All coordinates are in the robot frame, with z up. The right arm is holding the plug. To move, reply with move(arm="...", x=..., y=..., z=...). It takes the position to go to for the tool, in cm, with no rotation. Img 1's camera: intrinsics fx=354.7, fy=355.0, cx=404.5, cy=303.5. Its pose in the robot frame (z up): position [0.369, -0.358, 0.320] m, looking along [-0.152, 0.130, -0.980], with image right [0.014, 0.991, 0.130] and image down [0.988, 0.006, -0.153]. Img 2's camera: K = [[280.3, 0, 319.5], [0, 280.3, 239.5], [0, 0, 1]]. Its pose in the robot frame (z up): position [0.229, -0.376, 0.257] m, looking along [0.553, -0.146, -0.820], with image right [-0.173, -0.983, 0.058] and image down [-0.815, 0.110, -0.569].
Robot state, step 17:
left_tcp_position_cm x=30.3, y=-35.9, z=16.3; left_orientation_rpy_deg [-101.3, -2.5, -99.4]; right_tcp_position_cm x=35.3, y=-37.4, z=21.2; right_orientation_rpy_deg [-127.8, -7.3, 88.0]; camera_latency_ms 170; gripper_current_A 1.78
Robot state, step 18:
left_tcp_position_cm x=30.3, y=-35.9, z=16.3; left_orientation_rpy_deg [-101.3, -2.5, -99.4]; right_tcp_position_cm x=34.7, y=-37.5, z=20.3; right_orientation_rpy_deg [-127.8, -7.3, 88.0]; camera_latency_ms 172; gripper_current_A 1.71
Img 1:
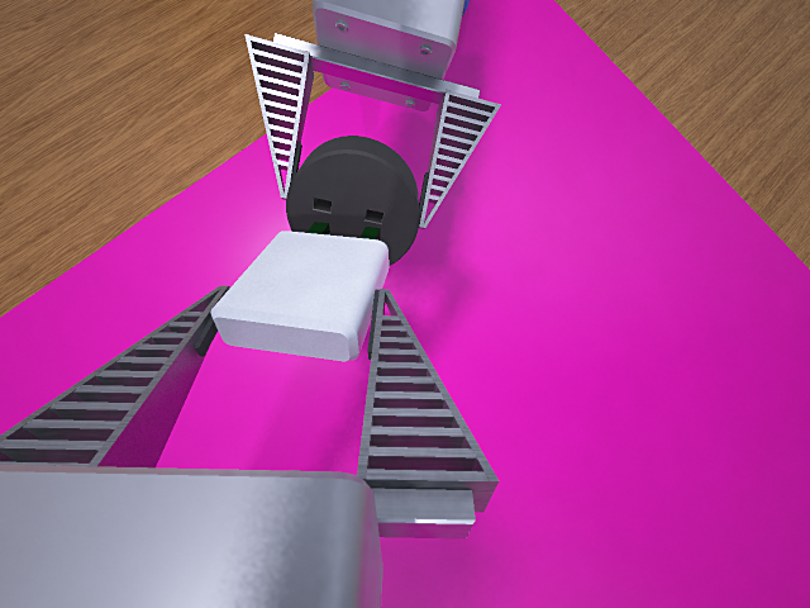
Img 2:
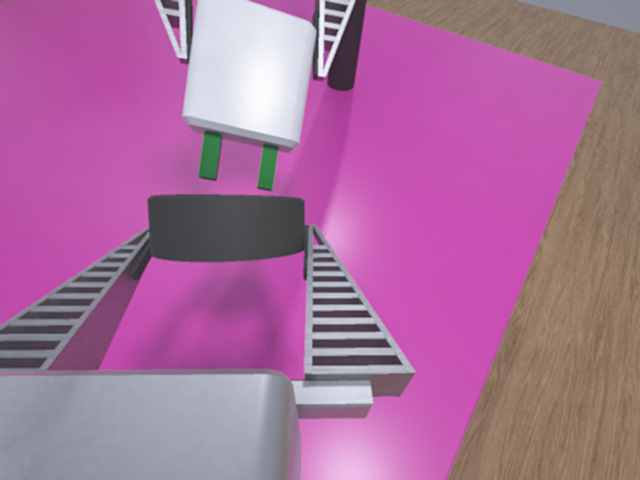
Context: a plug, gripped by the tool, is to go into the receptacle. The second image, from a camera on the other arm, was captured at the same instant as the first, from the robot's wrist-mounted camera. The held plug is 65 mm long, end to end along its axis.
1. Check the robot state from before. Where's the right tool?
x=34.7, y=-37.5, z=20.3
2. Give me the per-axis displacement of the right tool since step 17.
x=-0.6, y=-0.1, z=-0.9
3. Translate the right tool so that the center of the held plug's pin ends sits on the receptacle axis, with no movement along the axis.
move(arm="right", x=34.3, y=-37.5, z=20.7)
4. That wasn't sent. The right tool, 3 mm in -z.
move(arm="right", x=34.7, y=-37.5, z=20.0)
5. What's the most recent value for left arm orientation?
[-101.3, -2.5, -99.4]
